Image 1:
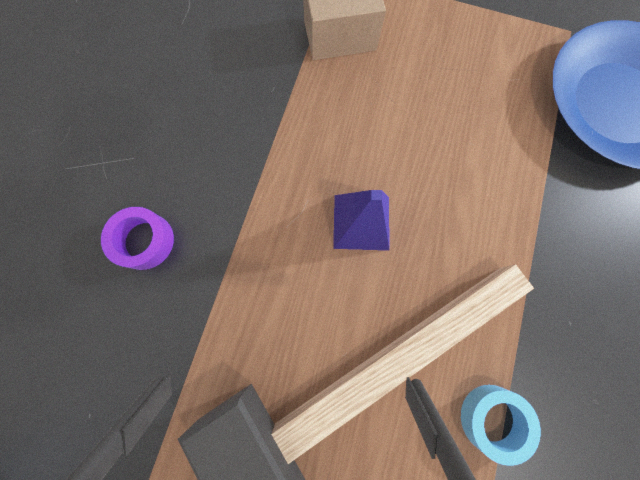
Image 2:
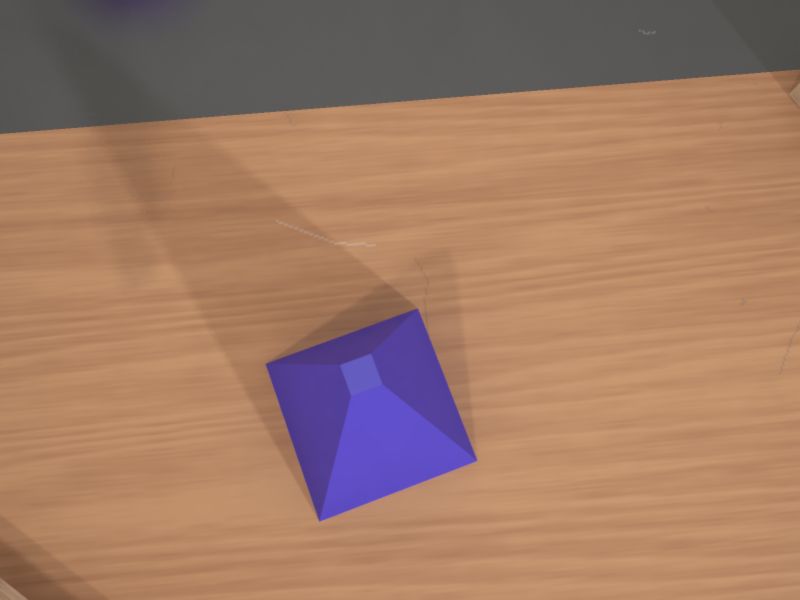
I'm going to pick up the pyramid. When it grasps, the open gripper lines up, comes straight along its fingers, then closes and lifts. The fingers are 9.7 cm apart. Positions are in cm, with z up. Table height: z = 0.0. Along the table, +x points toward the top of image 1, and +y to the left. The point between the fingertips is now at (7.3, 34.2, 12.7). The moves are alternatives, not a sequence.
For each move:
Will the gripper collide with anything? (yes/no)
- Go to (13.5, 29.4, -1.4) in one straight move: yes
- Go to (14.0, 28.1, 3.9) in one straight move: no
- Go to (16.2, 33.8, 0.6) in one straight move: yes
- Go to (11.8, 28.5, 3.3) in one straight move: no
